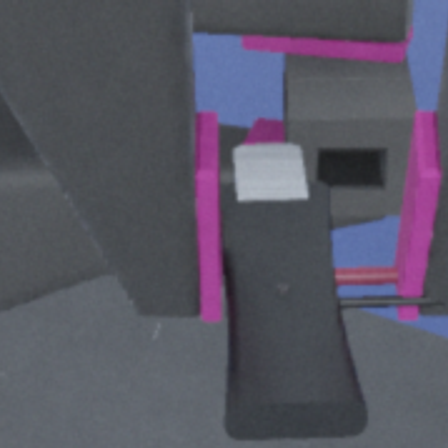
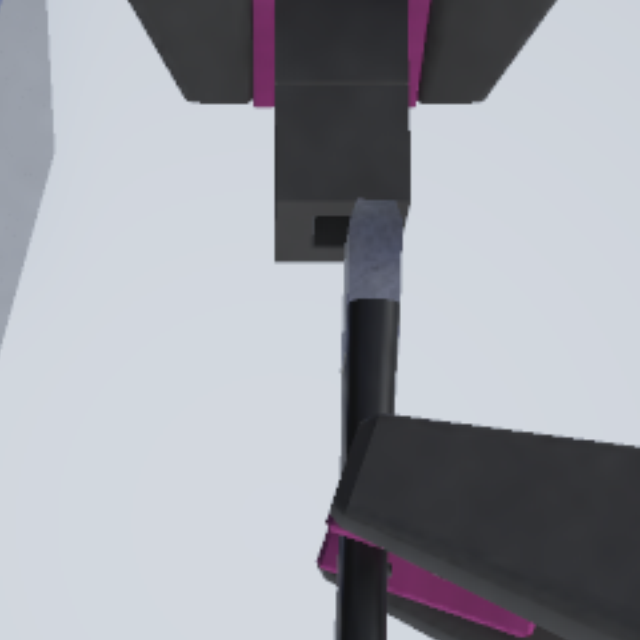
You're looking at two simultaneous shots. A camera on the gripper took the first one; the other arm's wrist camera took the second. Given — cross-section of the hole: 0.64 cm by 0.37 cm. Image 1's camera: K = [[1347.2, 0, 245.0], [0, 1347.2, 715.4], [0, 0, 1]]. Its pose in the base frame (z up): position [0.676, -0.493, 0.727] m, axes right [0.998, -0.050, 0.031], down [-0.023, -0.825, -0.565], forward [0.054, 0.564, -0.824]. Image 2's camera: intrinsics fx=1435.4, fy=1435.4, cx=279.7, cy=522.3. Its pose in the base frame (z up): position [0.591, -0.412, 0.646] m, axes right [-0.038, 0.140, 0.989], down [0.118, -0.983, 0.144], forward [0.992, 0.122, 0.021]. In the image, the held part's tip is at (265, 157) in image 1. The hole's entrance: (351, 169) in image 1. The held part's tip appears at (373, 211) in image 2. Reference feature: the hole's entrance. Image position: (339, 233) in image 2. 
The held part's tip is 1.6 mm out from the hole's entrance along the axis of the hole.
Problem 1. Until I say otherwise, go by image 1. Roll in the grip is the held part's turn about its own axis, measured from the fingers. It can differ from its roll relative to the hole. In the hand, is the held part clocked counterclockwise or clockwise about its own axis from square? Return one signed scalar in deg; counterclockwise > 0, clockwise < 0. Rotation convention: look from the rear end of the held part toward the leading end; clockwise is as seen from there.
0
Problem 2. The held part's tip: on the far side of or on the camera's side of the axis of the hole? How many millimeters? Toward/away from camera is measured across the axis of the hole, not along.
Camera's side, 2.7 mm
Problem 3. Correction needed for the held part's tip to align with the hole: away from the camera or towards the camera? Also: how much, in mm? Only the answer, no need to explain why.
Away, 2.7 mm
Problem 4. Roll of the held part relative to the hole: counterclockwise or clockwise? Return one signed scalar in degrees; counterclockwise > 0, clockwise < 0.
0
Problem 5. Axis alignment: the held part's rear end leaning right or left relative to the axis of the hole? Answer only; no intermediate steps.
Right
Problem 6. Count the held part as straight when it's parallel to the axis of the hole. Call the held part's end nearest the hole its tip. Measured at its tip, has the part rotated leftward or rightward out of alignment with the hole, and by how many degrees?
Leftward, 3°
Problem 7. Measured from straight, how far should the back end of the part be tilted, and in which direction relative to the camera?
3°, toward the camera
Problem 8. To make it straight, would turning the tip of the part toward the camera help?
No
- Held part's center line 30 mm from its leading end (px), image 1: (287, 344)
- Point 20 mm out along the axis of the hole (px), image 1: (363, 276)
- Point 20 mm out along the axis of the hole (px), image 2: (341, 496)
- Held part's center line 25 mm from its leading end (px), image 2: (361, 573)
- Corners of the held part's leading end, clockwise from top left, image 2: (357, 199), (395, 200), (389, 223), (353, 221)
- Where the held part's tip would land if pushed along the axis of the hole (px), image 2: (373, 188)
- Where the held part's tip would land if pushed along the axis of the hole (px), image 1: (265, 149)
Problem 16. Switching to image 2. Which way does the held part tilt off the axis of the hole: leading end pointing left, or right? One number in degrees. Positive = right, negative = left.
3
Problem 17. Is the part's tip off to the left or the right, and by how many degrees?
The right, 3°
